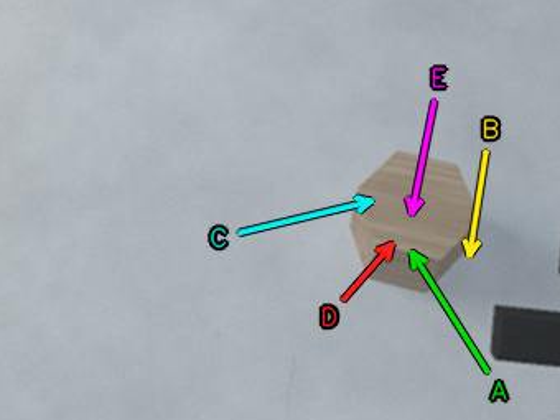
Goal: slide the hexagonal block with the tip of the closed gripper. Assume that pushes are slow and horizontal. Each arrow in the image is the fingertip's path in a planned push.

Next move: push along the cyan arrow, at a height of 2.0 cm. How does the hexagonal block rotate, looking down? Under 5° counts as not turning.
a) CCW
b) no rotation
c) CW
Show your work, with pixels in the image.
The push goes from [240, 232] to [370, 201].
In the image, it goes mostly right.
The center of mass is at [411, 222]. Projected to the push's height, it's at [413, 218].
The push's line passes above the center of mass.
Pushing right, above the center of mass, turns it clockwise.
Answer: c
